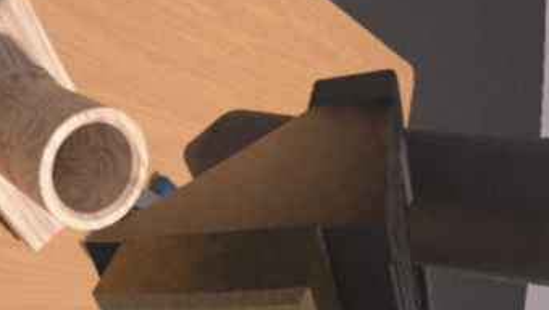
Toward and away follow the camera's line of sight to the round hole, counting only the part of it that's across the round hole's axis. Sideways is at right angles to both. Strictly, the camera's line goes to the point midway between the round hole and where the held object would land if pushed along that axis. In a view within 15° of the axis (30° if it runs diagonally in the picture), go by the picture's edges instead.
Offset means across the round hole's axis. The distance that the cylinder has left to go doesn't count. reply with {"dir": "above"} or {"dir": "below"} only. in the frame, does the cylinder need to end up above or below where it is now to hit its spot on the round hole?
{"dir": "below"}
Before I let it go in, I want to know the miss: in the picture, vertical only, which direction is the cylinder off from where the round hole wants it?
Up
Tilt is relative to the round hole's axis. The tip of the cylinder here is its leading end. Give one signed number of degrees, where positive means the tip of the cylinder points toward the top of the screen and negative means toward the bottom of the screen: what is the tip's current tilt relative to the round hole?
-6
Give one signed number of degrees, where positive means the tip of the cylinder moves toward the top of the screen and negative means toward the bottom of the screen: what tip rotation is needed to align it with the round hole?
6
